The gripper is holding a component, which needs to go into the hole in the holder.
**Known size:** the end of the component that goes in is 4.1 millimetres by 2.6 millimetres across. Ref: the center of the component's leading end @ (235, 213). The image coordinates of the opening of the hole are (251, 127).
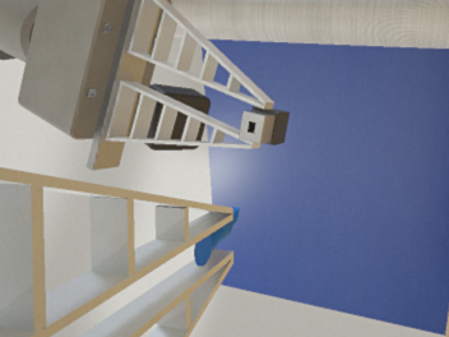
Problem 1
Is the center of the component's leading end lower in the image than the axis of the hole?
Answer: Yes

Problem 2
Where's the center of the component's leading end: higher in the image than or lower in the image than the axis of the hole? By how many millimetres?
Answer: 27.5 mm lower

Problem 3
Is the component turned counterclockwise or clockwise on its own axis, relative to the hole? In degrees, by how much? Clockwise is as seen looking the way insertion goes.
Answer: Unclear from this view: probably between 19 degrees clockwise and 13 degrees counterclockwise. I'd look again from closer, or from another side.

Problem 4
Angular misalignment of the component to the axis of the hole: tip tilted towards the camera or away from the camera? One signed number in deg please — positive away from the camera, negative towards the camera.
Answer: 12

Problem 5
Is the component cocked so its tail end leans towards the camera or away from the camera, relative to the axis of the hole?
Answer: Towards

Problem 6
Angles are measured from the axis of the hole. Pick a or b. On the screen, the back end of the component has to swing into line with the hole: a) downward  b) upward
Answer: b

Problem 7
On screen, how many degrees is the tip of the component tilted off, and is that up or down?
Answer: 4°, up

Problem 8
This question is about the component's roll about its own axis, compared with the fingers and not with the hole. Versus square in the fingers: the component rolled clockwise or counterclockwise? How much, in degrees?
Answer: Unclear from this view: probably between 33 degrees clockwise and 0 degrees. A closer look or another angle would help.
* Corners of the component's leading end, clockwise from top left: (232, 206), (239, 207), (237, 219), (230, 218)
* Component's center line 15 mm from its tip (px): (221, 228)
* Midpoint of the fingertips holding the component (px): (221, 234)
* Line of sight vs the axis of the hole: 26 degrees
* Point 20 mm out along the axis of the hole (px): (227, 130)
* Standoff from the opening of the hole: 26.5 mm
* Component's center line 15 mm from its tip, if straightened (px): (210, 227)
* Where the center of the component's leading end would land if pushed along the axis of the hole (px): (266, 194)
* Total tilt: 13 degrees
